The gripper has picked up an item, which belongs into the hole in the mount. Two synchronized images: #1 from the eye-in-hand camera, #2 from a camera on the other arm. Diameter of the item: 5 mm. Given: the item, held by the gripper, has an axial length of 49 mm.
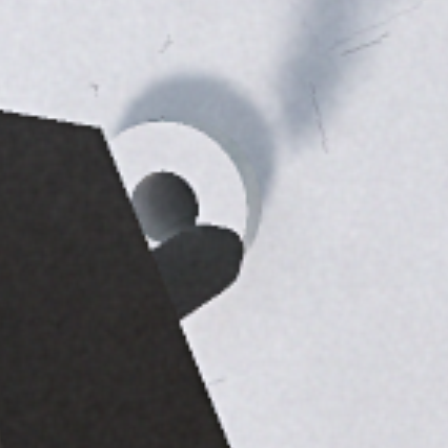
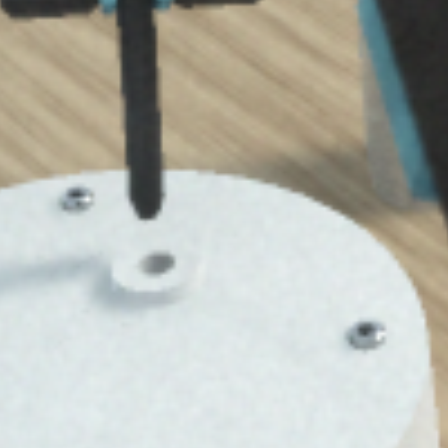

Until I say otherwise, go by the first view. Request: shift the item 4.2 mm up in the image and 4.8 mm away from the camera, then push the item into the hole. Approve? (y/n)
No. Swing the item's tail end 5° up in the image and 4° towards the camera, pivoting on its tip. Then make that move, and push it straight in.
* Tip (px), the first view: (223, 247)
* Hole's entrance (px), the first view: (164, 207)
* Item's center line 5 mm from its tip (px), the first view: (194, 266)
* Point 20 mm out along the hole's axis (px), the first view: (42, 250)
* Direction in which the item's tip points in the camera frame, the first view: [0.56, -0.26, 0.79]
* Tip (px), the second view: (147, 214)
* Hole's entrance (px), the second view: (156, 263)
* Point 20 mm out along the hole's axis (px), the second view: (132, 141)
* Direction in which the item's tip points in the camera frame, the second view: [0.04, 0.81, 0.59]
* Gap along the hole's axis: 3.9 mm
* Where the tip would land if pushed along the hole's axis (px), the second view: (152, 237)
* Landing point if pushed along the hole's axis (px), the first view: (244, 238)
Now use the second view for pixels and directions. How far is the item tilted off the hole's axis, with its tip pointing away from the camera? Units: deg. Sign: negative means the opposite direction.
0
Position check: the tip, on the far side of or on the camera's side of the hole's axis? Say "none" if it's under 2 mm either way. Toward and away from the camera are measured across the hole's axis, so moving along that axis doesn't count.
Far side
